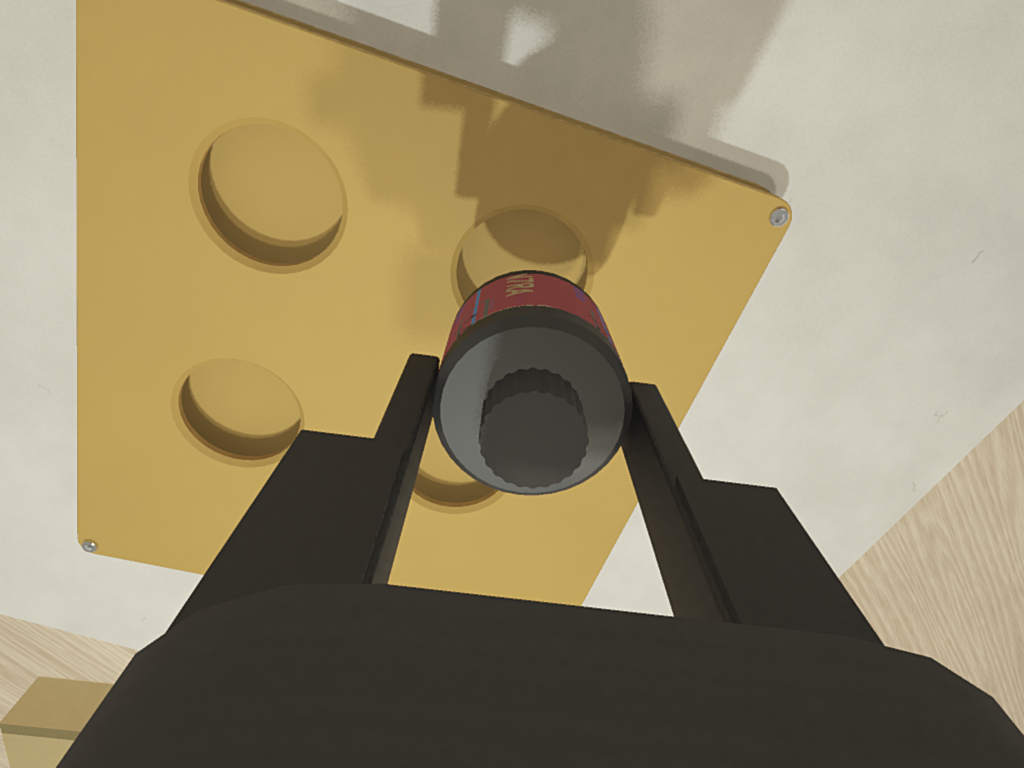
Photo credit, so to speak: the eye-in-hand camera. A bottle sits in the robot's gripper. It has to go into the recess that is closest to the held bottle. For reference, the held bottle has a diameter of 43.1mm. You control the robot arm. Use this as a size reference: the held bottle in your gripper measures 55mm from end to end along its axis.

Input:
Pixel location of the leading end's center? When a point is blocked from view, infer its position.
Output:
(528, 345)
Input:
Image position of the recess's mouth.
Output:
(522, 276)
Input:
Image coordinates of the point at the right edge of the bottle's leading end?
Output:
(599, 336)
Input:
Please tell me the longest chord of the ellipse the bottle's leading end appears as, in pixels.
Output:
142 px
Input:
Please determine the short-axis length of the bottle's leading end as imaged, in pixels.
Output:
133 px
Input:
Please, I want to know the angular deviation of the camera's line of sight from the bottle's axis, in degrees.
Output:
20°
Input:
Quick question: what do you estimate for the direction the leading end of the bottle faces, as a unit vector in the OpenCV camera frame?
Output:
[0.01, -0.39, 0.92]
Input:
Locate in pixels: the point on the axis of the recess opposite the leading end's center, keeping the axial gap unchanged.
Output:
(530, 336)
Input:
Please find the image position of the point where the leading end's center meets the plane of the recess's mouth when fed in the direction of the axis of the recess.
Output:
(520, 284)
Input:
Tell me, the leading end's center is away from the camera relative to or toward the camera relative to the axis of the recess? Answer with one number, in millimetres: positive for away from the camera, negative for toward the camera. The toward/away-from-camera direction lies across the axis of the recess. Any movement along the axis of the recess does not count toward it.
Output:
3
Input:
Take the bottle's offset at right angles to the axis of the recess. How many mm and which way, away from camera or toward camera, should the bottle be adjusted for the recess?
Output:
3 mm toward the camera.
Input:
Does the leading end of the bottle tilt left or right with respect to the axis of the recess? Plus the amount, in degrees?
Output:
Right, 1°
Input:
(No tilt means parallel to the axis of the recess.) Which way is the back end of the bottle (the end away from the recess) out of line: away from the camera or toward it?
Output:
Toward it
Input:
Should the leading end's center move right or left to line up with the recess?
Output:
Right
